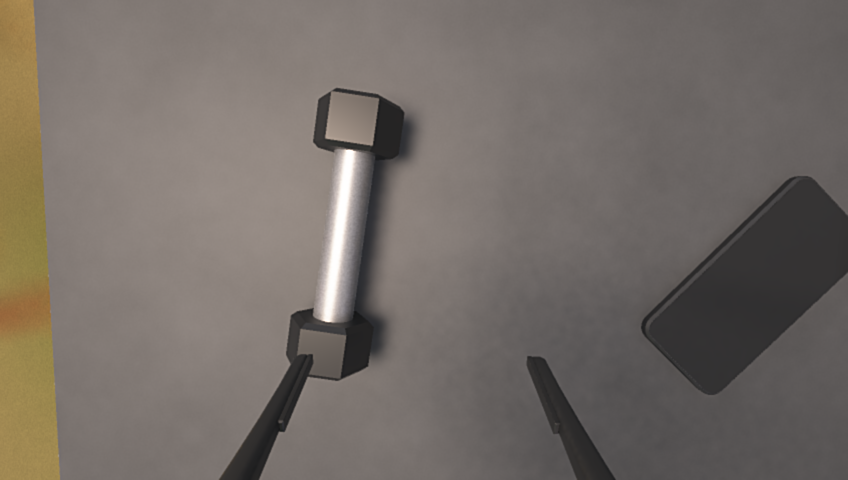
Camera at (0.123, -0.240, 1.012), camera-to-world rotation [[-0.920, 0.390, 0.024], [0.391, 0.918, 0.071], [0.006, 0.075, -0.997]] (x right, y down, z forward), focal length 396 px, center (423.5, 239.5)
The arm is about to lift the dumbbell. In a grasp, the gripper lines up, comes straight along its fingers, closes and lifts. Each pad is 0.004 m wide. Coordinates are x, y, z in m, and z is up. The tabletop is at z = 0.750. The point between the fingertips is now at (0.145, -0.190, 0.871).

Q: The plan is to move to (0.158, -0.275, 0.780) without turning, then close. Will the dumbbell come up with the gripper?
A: No.

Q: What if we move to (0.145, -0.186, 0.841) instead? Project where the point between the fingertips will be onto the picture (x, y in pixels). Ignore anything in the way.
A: (424, 342)

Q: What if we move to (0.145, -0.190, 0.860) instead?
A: (420, 348)
